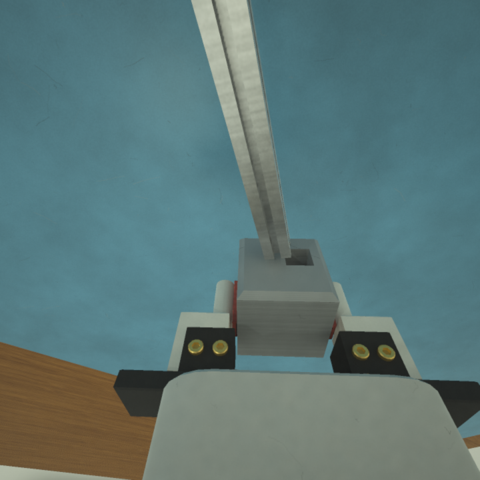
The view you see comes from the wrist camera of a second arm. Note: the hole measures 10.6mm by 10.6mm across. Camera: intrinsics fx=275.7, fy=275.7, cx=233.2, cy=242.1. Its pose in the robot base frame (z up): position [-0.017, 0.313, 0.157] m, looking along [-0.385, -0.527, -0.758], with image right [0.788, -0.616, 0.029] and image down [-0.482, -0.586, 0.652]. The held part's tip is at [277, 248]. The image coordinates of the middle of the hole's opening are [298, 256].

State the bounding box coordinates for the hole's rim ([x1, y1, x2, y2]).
[283, 248, 314, 265]
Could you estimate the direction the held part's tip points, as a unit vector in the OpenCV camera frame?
[0.25, 0.66, 0.71]
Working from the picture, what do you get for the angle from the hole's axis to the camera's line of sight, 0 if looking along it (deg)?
53
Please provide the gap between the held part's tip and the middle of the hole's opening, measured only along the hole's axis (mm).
3.5
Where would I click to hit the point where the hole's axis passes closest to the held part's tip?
[299, 249]
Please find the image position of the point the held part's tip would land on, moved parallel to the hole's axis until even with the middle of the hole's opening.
[277, 255]
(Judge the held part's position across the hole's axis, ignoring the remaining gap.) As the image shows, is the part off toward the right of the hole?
No
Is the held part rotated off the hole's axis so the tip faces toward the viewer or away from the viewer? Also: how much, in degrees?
15° away
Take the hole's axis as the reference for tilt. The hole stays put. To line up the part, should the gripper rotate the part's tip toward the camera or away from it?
Rotate the tip 15° toward the camera.
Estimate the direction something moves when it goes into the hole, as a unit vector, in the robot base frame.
[-0.60, -0.79, 0.10]
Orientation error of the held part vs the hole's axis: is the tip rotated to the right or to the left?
Right
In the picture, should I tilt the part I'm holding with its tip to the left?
Yes
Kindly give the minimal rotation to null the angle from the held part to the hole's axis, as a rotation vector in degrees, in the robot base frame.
[-10, 6, -14]
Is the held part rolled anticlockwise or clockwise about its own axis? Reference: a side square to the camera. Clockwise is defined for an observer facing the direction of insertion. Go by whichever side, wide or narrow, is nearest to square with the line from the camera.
Clockwise
